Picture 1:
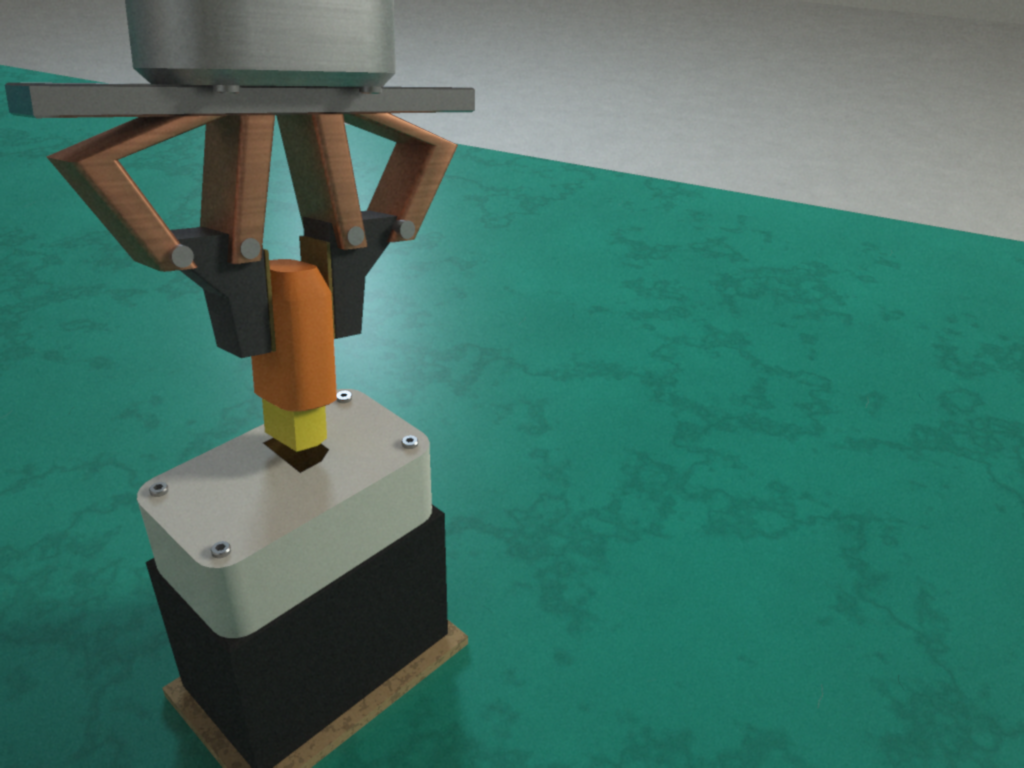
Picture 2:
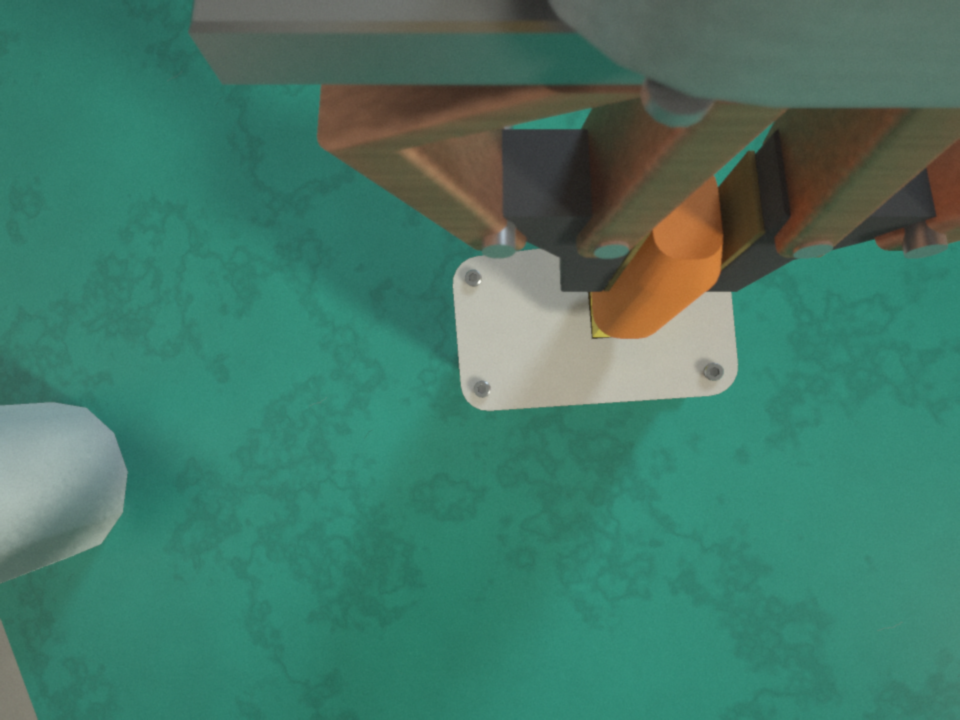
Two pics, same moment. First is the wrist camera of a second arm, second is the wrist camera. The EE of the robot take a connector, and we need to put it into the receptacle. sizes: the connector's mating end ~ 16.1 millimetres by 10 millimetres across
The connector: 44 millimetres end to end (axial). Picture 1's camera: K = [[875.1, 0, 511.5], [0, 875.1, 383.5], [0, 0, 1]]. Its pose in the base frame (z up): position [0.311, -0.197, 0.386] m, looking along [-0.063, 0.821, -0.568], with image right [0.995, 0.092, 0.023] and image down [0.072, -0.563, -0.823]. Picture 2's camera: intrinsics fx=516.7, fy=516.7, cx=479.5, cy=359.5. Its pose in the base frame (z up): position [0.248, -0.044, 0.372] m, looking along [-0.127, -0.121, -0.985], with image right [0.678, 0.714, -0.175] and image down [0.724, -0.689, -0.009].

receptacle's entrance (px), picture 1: (298, 448)
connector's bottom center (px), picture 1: (298, 437)
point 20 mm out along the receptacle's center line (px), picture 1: (289, 384)
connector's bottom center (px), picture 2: (612, 304)
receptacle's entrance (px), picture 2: (611, 302)
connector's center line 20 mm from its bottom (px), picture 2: (637, 271)
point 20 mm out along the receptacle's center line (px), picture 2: (618, 290)
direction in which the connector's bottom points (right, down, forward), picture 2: [0.00, 0.22, 0.98]
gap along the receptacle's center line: 4.1 mm
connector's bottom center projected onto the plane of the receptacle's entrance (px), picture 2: (611, 306)
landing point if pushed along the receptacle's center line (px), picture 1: (300, 450)

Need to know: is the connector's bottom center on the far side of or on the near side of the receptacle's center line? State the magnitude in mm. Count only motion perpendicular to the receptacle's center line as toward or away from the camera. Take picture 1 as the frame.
0.8 mm to the near side

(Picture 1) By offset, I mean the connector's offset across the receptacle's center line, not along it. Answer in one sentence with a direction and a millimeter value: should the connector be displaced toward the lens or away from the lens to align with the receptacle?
It should be displaced 0.8 mm away from the lens.

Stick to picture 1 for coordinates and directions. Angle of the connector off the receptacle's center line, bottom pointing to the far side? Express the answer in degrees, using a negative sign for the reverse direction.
-15

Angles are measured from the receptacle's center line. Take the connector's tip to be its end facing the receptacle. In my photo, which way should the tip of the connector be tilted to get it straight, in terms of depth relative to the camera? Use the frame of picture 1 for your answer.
Away from the camera

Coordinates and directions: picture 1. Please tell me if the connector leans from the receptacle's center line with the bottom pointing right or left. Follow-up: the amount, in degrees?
4 degrees left

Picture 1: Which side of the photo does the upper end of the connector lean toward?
The right.

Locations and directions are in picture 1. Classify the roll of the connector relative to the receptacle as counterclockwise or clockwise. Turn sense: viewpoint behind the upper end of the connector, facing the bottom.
clockwise

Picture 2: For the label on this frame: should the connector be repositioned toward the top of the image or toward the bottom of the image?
Top

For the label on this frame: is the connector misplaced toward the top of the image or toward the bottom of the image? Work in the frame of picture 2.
Bottom
